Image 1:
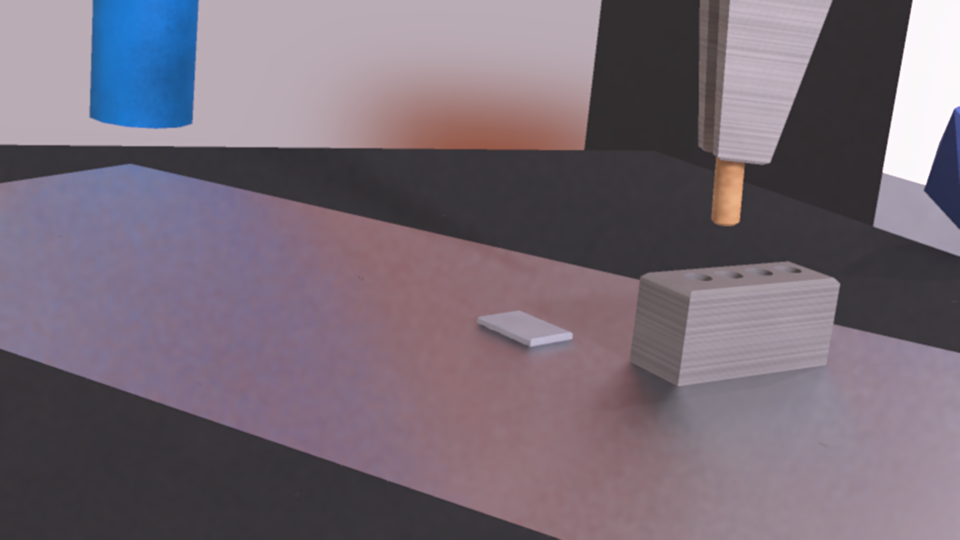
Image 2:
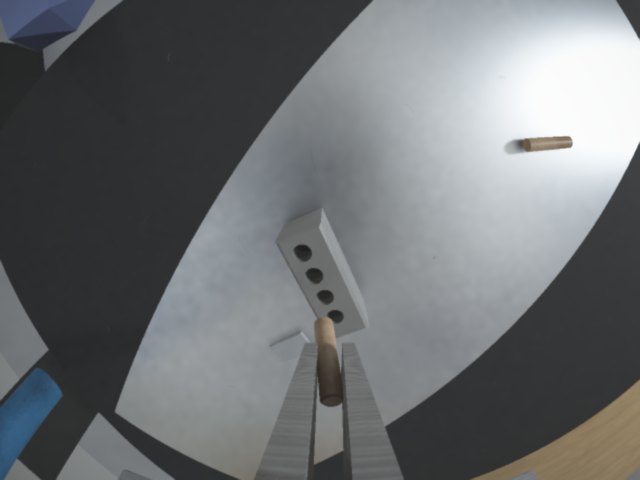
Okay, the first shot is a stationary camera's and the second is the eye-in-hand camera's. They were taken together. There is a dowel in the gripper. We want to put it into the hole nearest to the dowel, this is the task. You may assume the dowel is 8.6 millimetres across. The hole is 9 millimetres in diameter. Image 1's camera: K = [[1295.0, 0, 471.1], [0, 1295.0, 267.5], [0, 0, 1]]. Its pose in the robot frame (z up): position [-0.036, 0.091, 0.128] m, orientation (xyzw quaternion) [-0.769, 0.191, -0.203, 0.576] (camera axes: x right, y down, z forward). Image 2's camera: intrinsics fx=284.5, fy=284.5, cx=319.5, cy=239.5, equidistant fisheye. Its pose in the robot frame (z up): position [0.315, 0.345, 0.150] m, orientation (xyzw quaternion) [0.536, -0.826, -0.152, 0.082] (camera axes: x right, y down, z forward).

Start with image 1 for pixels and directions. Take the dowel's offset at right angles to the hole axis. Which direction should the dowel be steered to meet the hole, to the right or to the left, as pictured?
It should be steered to the right.

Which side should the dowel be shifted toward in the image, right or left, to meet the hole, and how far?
Right, 3 mm

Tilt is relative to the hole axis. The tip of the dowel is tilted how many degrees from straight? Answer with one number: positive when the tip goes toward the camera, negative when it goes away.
-6.9°
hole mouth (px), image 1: (729, 274)
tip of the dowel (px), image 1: (725, 222)
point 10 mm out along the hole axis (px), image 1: (733, 243)
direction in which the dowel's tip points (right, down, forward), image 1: [-0.01, 0.93, 0.36]
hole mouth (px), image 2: (325, 297)
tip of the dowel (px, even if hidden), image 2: (323, 322)
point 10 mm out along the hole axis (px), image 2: (324, 308)
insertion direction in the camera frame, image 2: [0.03, -0.34, 0.94]
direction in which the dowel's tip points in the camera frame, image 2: [-0.07, -0.43, 0.90]
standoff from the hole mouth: 16 mm
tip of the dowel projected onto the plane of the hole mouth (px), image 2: (323, 303)
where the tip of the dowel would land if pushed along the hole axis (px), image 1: (717, 273)

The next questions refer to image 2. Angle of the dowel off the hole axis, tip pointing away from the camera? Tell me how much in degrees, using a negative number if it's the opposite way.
-5.4

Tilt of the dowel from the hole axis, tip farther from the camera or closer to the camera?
closer

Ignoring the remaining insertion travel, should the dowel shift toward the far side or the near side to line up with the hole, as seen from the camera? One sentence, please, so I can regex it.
It should shift toward the near side.
